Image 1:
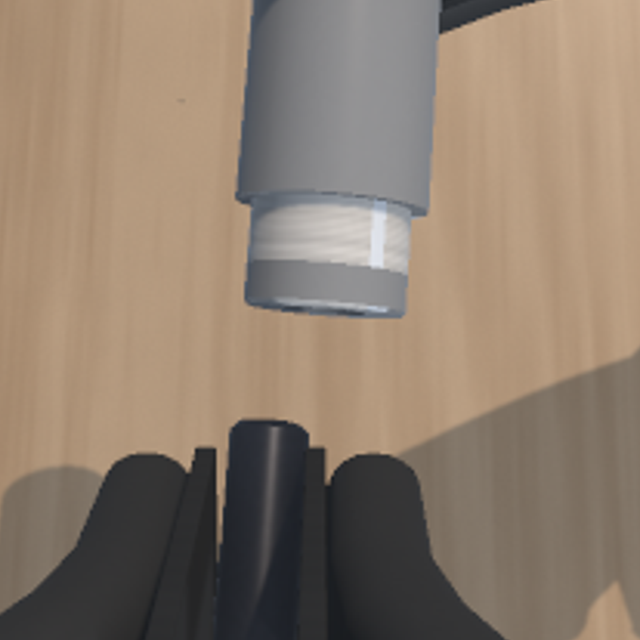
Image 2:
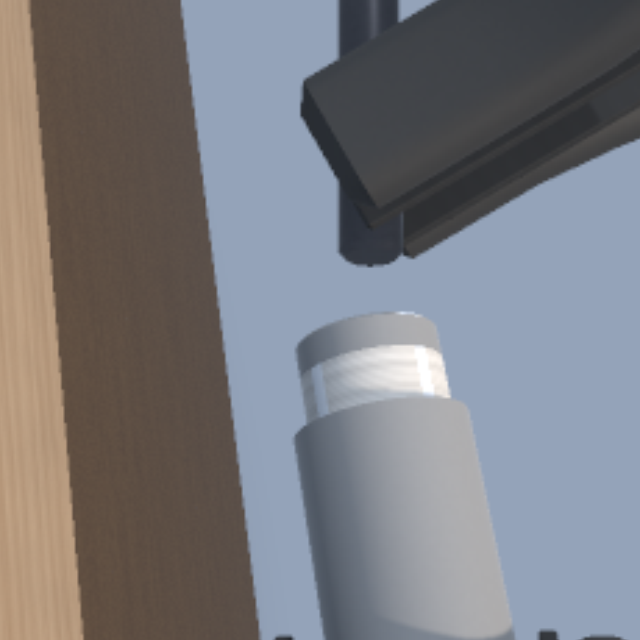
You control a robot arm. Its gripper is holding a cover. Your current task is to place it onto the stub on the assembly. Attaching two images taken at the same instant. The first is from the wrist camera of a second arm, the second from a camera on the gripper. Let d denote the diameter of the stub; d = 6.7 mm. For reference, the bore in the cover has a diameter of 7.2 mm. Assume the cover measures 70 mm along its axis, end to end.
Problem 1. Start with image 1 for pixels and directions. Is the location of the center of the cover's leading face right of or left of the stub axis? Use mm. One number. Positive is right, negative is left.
3.9

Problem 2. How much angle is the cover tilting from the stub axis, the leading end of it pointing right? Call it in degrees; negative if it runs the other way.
0

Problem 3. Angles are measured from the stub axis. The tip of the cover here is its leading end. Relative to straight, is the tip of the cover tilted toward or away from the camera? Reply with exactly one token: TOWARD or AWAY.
AWAY

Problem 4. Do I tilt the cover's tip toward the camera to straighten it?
Yes.
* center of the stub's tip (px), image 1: (270, 424)
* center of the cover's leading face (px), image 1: (324, 310)
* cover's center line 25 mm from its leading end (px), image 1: (344, 28)
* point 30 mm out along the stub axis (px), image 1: (294, 90)
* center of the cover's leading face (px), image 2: (365, 338)
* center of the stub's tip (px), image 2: (371, 257)
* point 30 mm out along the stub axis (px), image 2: (374, 553)
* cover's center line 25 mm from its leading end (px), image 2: (411, 594)
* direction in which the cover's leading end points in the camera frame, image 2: [-0.17, -0.91, 0.37]
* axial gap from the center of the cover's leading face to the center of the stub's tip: 9.8 mm
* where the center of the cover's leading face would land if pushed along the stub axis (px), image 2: (364, 244)
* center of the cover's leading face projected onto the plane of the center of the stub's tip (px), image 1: (317, 427)

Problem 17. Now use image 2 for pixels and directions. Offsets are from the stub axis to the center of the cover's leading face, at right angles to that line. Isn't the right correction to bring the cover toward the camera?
No

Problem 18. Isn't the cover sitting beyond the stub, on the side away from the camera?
No
